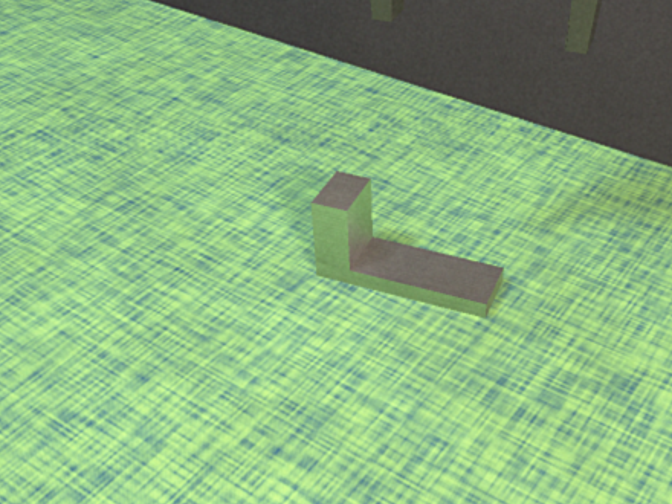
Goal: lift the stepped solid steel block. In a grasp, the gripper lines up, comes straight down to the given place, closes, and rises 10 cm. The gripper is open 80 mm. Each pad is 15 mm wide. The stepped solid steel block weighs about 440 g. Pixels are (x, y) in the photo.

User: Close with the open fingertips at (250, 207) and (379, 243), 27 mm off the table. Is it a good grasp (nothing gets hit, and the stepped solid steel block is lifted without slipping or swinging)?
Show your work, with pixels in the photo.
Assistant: Way in: clear.
The fingers overlap it by 22 mm from their tips.
Width at the pads: 20 mm
Once gripped, the pads press on it head-on.
Weight: about 440 g
Center of mass: (378, 248), 22 mm horizontally from the middle of where it's gripped
The pads can hold that.
Answer: Yes
